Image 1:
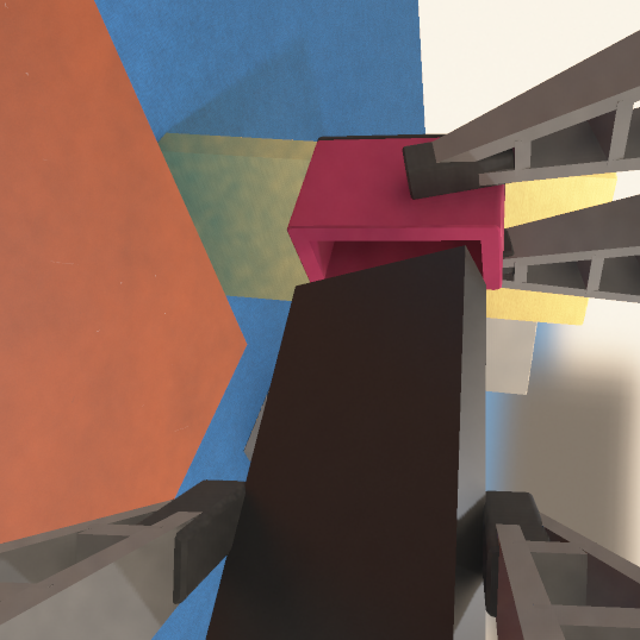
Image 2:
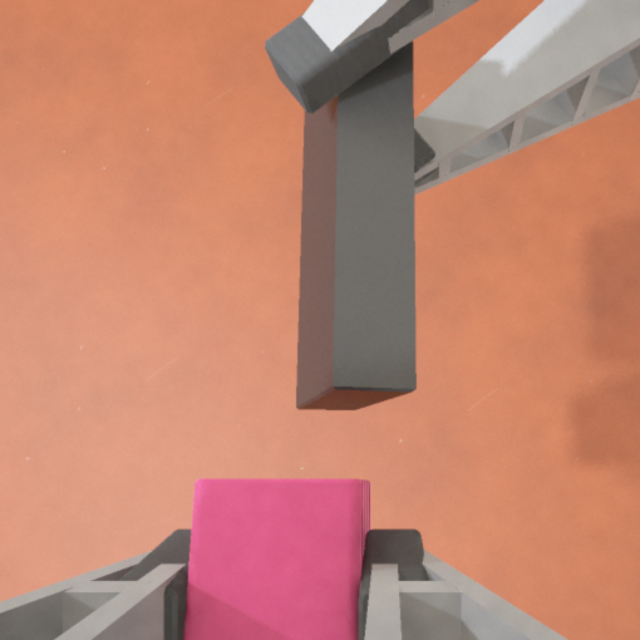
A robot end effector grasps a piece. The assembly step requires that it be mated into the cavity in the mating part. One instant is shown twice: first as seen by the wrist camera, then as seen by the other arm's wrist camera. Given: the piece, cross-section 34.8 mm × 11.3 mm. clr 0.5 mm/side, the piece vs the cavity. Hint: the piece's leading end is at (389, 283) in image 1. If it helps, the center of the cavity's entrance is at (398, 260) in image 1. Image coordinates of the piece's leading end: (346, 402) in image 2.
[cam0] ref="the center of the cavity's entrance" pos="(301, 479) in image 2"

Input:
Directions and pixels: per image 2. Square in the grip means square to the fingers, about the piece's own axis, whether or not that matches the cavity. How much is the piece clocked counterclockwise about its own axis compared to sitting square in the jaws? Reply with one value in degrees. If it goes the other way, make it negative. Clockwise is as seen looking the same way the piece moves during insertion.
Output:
22

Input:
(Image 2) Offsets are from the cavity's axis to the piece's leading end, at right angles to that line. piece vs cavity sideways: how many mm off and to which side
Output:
6.6 mm, right

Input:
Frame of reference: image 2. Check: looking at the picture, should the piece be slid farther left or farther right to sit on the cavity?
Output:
Farther left

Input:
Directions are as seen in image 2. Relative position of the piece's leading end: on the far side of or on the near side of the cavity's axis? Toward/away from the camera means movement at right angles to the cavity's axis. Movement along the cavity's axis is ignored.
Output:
Near side

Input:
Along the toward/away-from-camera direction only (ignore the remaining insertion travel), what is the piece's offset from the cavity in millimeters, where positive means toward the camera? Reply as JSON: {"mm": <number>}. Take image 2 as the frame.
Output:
{"mm": 1.8}

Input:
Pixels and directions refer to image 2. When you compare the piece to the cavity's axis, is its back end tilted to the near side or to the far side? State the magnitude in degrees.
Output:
Near side, 2°

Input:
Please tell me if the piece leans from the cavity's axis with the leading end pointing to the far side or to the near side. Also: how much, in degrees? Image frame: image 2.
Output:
Far side, 2°

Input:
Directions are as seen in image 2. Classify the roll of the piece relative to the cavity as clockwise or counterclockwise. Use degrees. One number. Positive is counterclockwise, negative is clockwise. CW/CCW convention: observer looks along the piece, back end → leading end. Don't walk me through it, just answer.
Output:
16
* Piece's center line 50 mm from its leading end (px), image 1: (354, 559)
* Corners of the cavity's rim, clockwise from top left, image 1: (308, 240), (480, 240), (483, 279), (324, 278)
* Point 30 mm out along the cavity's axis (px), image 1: (376, 383)
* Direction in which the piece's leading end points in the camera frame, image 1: [0.04, -0.81, 0.59]
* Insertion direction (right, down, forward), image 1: [0.08, -0.81, 0.58]
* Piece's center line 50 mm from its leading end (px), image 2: (350, 113)
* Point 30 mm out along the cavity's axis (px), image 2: (308, 294)
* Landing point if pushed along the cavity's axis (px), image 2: (345, 479)
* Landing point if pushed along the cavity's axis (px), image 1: (398, 238)

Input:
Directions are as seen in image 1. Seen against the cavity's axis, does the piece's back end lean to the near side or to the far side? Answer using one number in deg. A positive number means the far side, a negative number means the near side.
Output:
-1

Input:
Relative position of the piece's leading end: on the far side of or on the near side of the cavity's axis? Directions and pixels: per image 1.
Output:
Near side
